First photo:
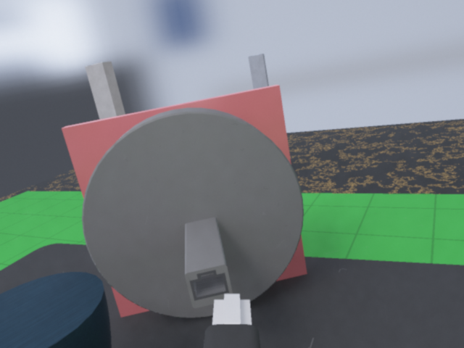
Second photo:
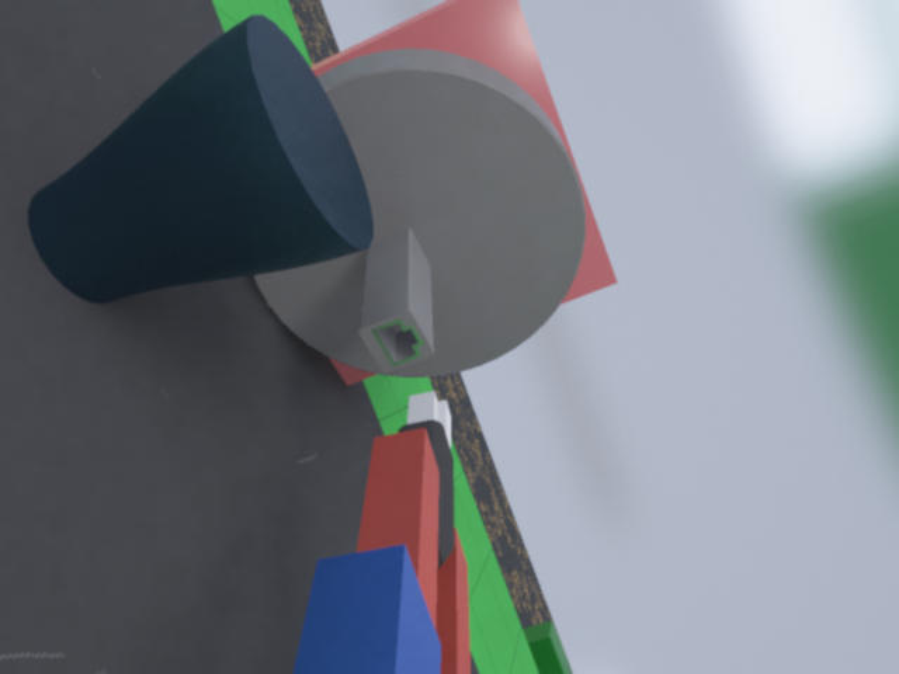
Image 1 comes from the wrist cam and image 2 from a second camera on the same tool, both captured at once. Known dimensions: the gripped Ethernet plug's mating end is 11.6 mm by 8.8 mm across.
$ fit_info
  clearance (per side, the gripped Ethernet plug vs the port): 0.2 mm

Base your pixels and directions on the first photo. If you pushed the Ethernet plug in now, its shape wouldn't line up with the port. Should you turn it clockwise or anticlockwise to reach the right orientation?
Turn it anticlockwise.
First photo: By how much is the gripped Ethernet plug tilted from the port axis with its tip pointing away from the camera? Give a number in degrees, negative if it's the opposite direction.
0
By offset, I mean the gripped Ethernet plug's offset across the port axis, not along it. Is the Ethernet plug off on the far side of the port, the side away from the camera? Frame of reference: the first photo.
No
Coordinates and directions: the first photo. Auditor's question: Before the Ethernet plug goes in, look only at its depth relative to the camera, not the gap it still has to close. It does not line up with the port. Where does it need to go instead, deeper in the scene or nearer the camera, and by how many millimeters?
Deeper in the scene, 6.3 mm
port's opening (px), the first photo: (209, 286)
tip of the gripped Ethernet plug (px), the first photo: (232, 307)
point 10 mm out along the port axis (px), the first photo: (211, 301)
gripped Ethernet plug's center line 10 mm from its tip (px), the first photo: (232, 328)
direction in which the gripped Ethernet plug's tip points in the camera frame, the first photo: [0.00, -0.27, 0.96]
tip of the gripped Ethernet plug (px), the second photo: (427, 411)
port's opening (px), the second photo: (396, 342)
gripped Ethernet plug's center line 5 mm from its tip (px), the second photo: (427, 422)
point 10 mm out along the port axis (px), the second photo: (396, 364)
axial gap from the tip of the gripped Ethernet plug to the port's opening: 25.0 mm
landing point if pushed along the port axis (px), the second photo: (426, 354)
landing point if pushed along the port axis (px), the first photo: (224, 269)
